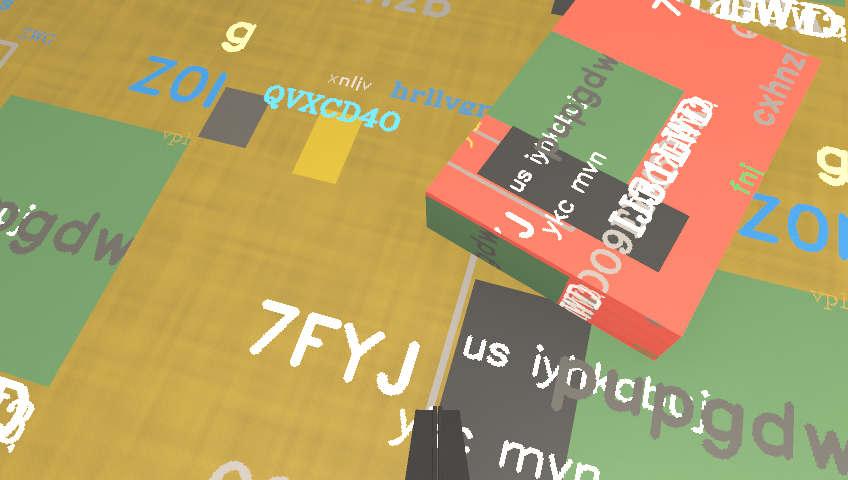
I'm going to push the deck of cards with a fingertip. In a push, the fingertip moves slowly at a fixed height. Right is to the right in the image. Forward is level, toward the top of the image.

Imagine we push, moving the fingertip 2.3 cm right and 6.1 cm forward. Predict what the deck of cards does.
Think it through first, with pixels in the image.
The push goes from (437, 427) to (530, 169).
In the image, it goes mostly up.
The center of mass is at (624, 143).
The push's line passes left of the center of mass.
Pushing up, left of the center of mass, turns it clockwise.
Answer: It slides, and turns clockwise by about 15° (seen from above).

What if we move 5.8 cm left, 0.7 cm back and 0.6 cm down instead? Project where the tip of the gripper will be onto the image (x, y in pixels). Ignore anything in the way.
(151, 467)

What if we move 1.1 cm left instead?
(379, 427)
